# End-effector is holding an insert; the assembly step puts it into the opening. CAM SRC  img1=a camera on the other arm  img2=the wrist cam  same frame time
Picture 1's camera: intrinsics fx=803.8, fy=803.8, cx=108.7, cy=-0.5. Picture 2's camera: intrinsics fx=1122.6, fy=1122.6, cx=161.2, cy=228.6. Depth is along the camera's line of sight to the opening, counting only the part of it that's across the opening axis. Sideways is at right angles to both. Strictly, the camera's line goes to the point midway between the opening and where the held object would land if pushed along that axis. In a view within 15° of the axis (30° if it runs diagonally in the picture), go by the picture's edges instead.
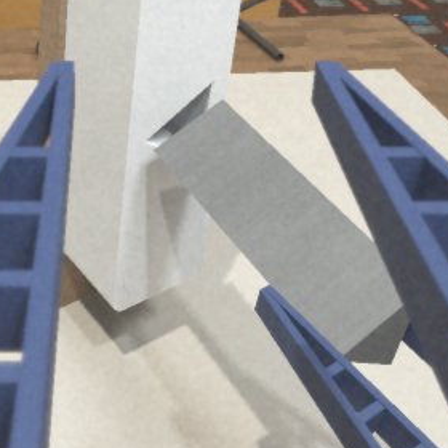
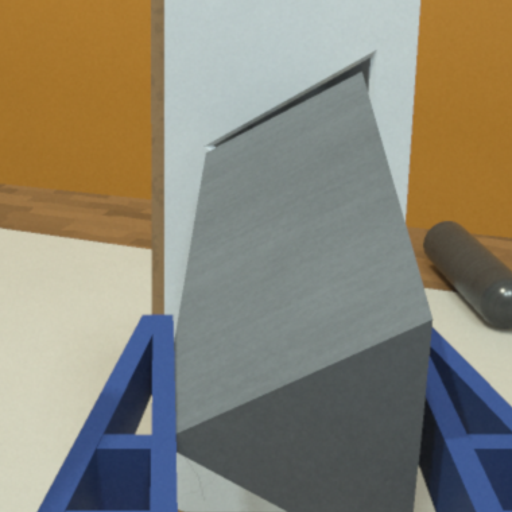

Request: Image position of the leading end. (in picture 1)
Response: (194, 138)
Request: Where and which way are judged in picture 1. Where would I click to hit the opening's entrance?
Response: (188, 127)
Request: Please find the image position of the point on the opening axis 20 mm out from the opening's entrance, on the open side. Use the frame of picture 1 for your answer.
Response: (227, 157)
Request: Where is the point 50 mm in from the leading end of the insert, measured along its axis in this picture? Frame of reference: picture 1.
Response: (291, 241)
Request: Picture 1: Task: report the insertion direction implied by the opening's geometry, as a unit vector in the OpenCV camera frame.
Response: [-0.56, -0.36, 0.74]
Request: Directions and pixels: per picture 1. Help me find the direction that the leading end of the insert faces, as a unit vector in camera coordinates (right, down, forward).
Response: [-0.48, -0.46, 0.75]
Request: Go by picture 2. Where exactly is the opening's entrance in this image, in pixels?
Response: (315, 146)
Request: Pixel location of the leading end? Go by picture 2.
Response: (305, 155)
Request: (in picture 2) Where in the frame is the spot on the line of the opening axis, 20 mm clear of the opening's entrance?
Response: (332, 176)
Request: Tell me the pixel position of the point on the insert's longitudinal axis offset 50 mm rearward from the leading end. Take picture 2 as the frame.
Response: (316, 285)
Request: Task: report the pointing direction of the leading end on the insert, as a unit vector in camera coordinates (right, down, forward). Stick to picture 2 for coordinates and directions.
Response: [0.09, -0.39, 0.92]
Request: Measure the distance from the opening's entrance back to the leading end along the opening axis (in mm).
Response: 6 mm
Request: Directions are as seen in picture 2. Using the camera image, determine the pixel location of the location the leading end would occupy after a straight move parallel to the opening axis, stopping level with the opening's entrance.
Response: (301, 146)
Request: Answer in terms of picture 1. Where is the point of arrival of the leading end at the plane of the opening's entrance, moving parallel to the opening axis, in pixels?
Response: (183, 129)
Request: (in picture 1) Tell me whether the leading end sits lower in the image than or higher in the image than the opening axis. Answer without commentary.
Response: lower
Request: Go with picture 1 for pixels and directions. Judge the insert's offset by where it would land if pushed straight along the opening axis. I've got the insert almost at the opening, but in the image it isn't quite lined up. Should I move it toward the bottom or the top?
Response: top
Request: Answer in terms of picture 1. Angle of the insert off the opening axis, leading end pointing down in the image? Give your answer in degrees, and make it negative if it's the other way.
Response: -7
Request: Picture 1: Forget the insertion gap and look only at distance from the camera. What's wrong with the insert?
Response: Too close to the camera.
